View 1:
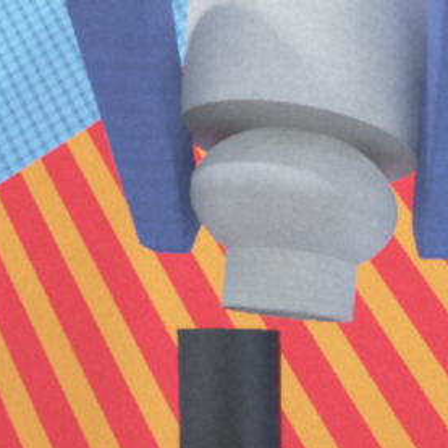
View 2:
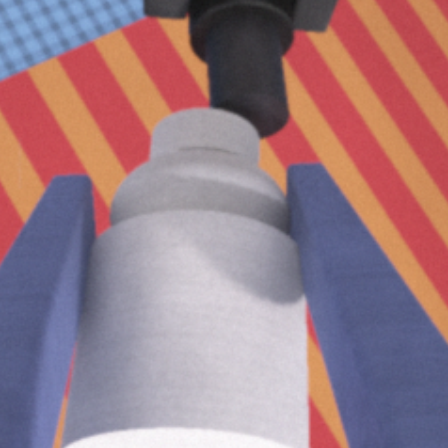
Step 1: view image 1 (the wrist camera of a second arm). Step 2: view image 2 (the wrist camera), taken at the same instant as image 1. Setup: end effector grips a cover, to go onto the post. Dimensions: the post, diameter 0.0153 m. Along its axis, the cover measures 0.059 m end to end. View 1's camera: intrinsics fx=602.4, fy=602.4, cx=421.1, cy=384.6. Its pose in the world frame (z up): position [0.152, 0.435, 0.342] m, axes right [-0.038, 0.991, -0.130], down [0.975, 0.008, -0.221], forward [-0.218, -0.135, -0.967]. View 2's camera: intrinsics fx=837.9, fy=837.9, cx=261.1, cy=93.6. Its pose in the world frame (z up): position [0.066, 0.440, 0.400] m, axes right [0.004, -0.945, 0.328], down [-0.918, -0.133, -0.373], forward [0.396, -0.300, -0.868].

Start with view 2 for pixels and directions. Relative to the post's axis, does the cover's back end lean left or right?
Left
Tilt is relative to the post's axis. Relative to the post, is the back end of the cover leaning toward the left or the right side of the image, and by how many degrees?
Toward the left side, 6 degrees
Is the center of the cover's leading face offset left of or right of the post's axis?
Left
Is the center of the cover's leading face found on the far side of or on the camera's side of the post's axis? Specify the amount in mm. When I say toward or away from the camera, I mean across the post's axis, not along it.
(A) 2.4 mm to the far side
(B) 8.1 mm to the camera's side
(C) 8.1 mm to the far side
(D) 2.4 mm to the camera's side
A
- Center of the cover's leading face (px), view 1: (287, 315)
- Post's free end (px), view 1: (229, 329)
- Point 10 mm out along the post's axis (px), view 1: (228, 264)
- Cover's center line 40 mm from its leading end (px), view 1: (310, 63)
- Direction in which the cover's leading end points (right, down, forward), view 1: [-0.10, 0.99, 0.04]
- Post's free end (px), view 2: (250, 118)
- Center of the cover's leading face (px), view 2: (205, 139)
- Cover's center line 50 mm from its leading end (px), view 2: (189, 404)
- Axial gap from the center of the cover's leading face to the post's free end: 2.5 mm
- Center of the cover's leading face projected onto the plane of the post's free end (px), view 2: (205, 129)
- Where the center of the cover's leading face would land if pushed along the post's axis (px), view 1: (288, 330)
